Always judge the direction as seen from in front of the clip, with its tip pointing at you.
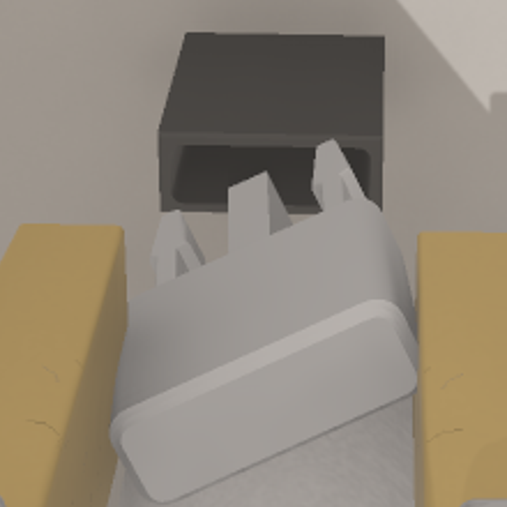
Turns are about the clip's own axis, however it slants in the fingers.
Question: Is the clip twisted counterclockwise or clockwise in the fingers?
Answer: clockwise
